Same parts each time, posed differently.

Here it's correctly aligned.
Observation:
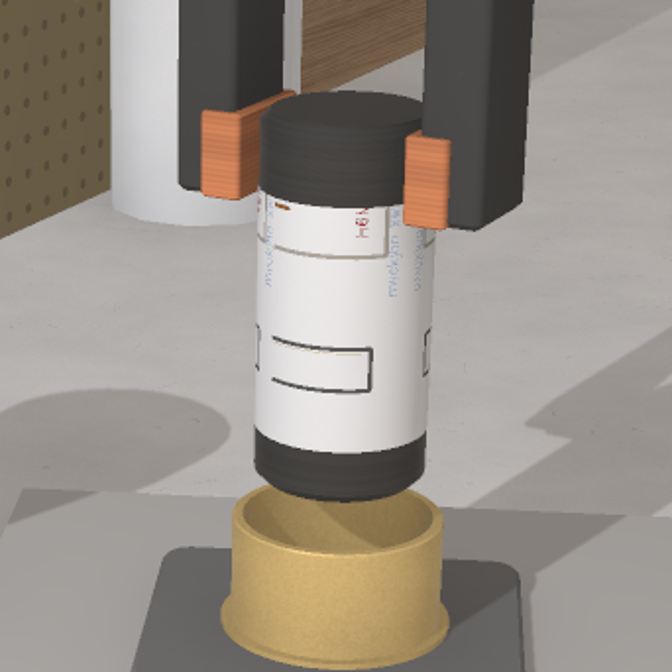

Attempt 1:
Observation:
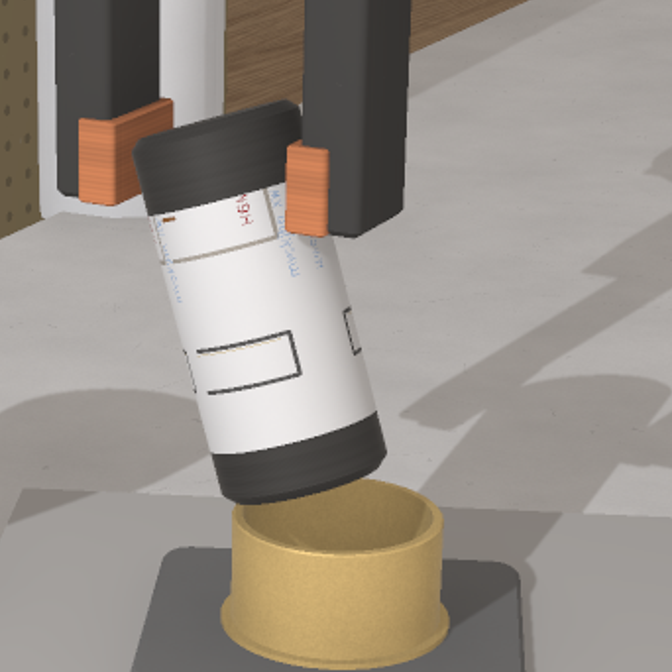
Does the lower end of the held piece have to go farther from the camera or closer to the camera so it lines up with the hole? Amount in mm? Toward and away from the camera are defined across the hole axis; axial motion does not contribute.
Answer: 2.5 mm farther
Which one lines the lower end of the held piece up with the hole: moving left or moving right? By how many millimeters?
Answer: 6.1 mm right
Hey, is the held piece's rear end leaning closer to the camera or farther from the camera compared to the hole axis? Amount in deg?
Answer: 11.3 deg farther
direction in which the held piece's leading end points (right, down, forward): [0.26, 0.96, 0.14]

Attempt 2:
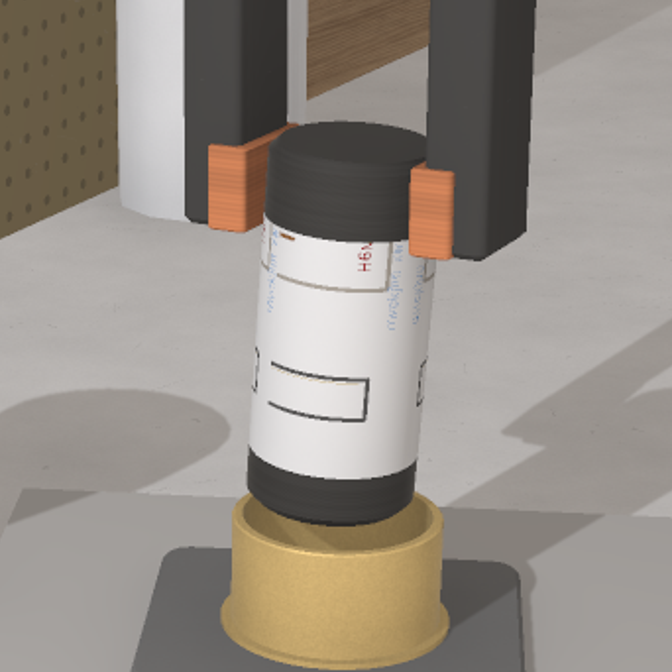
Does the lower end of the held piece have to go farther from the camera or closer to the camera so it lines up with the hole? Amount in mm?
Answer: 6.8 mm closer
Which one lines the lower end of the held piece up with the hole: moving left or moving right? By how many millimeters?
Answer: 1.8 mm right
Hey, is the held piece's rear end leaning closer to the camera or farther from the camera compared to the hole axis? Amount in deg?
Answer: 1.5 deg closer
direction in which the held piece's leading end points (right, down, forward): [-0.03, 0.92, 0.39]

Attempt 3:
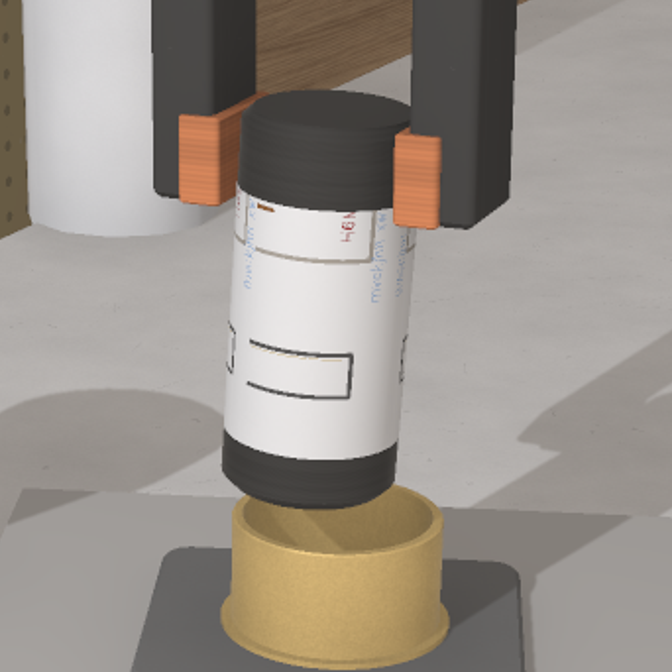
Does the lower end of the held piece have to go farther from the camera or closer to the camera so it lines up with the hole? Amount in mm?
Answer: 9.2 mm farther
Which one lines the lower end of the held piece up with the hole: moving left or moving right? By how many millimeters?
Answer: 6.0 mm right
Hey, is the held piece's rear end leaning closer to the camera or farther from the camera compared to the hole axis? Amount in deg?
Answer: 0.5 deg closer
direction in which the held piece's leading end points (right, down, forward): [-0.02, 0.93, 0.38]

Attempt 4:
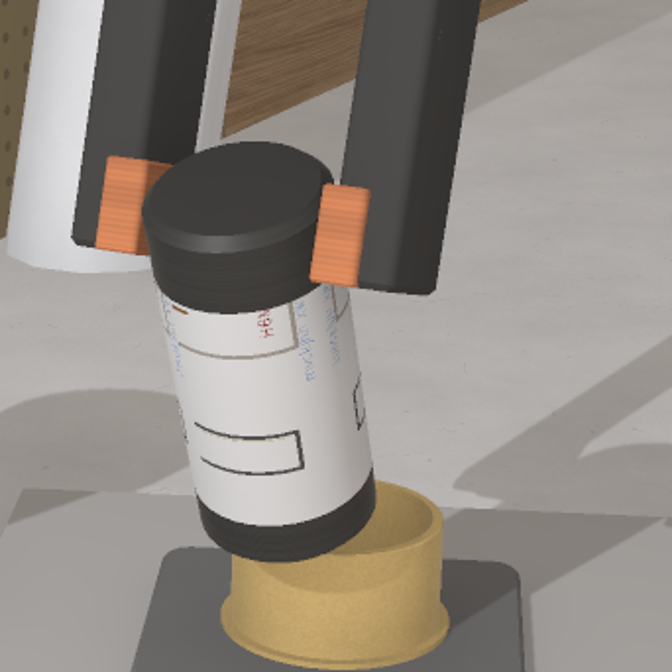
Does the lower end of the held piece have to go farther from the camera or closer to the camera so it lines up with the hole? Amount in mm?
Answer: 20.1 mm farther
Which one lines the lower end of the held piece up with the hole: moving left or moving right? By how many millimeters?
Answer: 9.2 mm right
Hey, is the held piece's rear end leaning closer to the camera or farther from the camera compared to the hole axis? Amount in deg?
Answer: 18.0 deg closer
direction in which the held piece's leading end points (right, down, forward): [0.19, 0.77, 0.61]

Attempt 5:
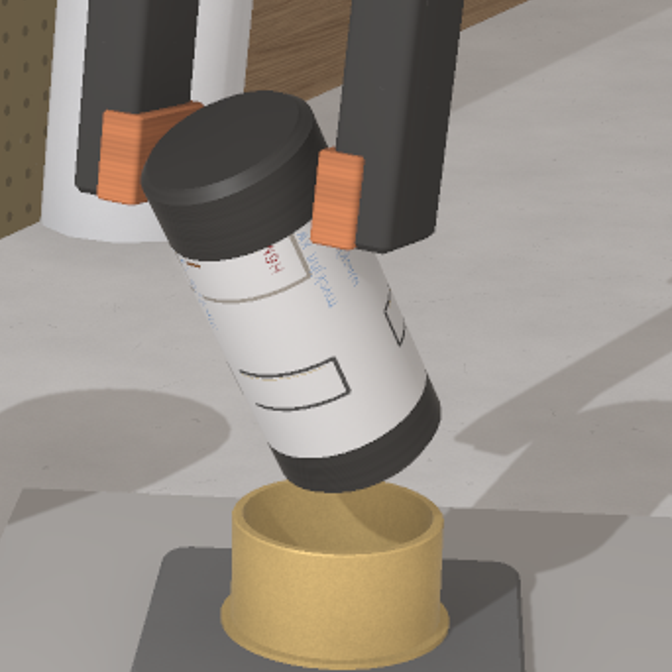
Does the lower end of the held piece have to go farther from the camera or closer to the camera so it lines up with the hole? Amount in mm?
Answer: 0.8 mm farther
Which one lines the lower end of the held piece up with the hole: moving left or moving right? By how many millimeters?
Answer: 4.5 mm left
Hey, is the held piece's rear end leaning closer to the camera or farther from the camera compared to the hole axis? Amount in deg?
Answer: 17.5 deg closer
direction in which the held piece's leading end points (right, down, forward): [0.42, 0.74, 0.53]

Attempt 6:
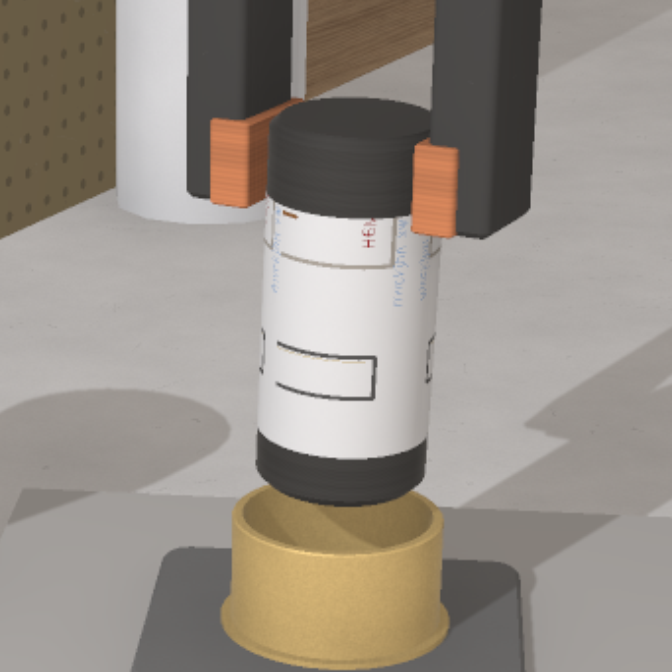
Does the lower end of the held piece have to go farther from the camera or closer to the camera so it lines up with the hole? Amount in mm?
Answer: 3.8 mm closer
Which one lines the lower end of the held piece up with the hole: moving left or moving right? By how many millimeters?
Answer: 0.2 mm left
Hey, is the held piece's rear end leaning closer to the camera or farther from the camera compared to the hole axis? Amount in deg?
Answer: 1.7 deg closer
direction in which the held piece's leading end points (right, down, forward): [0.00, 0.92, 0.39]

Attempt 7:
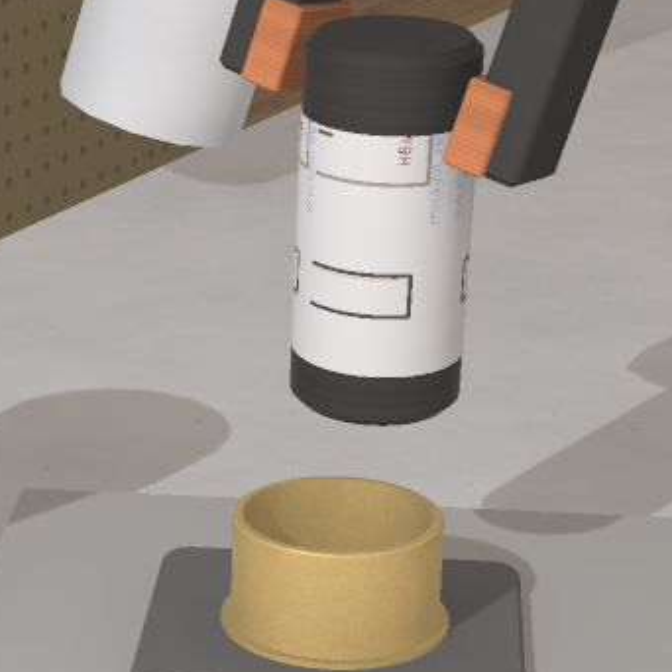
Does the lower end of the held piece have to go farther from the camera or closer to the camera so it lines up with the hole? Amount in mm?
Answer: 10.8 mm closer
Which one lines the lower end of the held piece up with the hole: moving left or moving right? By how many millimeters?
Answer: 6.3 mm left
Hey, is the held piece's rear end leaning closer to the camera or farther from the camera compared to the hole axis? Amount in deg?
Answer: 3.3 deg closer
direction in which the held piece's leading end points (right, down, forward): [0.01, 0.91, 0.42]
